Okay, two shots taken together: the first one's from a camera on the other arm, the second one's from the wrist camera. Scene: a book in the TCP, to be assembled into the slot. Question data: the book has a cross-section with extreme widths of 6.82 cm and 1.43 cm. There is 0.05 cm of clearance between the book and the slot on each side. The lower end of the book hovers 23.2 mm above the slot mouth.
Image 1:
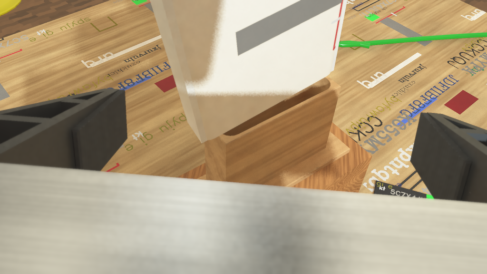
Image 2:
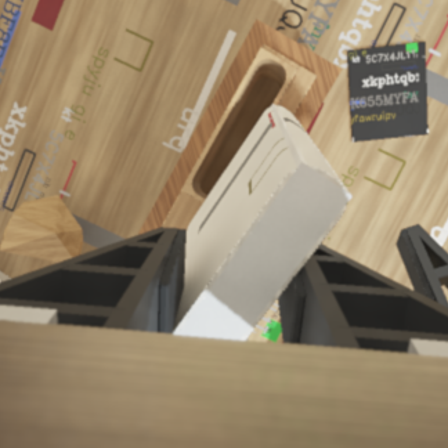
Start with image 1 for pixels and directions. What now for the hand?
Tilt the book's back end 3° right and 13° to the far side, pivoting on its lower end. Roll it 4° counterclockwise, as seen from its back end. Shift the book 5.7 mm right and 21.7 mm to the far side. Then slide it straight in.

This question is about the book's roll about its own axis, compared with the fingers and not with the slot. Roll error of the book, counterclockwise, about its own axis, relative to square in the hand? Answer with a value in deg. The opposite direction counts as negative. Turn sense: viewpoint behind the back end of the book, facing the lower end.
-30
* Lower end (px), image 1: (263, 94)
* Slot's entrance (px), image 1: (275, 102)
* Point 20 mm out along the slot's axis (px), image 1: (278, 70)
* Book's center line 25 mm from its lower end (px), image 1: (262, 56)
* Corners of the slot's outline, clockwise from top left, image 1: (209, 120), (316, 70), (335, 85), (227, 139)
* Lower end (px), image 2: (239, 179)
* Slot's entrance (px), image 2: (238, 131)
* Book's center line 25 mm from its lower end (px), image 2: (238, 193)
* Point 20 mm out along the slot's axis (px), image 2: (236, 126)
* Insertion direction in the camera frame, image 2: [0.08, -0.16, 0.98]
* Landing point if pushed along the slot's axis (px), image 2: (240, 180)
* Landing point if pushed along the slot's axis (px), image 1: (260, 131)

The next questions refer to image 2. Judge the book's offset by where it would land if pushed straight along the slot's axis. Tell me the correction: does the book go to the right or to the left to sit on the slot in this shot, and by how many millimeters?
To the left, 1.3 millimeters

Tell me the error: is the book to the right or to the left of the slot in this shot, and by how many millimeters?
To the right, 1.3 millimeters
